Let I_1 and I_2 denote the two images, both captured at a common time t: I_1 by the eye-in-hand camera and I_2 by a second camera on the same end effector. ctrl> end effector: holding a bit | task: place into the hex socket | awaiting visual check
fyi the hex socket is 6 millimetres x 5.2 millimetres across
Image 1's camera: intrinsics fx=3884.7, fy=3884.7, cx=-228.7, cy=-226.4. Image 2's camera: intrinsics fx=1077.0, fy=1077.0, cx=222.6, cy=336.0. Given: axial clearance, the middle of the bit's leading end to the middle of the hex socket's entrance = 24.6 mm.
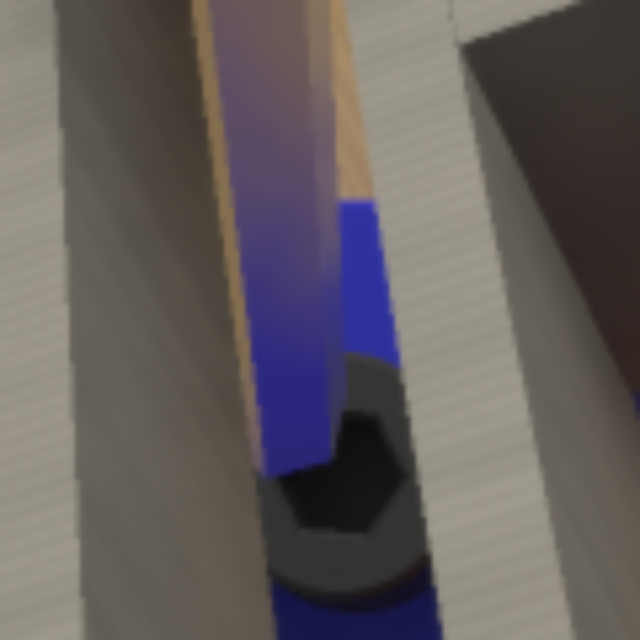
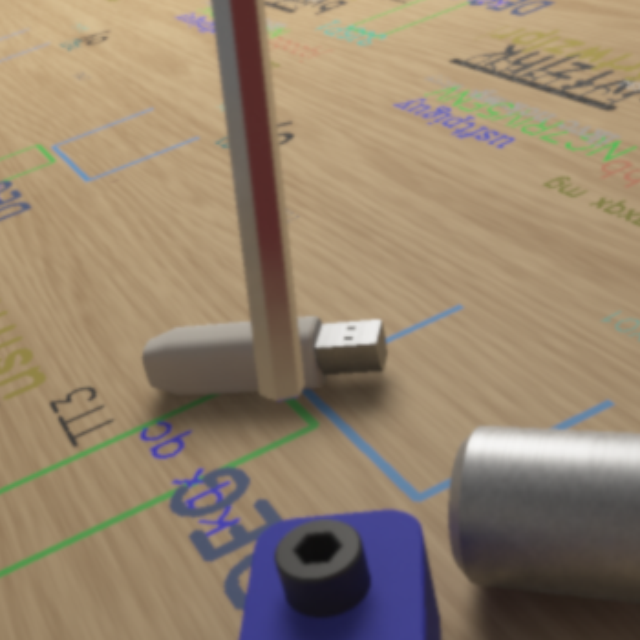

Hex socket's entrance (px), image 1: (336, 473)
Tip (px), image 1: (281, 415)
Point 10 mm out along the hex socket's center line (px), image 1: (307, 446)
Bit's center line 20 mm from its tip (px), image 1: (267, 272)
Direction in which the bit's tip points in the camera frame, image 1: [0.14, 0.40, 0.90]
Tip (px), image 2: (282, 392)
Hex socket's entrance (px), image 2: (317, 547)
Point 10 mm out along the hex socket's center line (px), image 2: (300, 487)
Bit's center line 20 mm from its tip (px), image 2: (263, 226)
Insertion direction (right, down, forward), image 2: [0.24, 0.84, 0.49]
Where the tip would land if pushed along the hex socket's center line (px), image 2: (324, 550)
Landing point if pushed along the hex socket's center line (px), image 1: (357, 487)
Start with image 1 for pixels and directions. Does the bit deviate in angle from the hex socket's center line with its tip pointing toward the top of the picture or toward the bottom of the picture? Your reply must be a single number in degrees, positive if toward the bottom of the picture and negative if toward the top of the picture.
7
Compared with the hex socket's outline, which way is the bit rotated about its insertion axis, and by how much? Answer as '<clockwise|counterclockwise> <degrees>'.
counterclockwise 23
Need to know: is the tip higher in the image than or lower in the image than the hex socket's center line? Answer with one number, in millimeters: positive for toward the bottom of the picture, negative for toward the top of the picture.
0.6
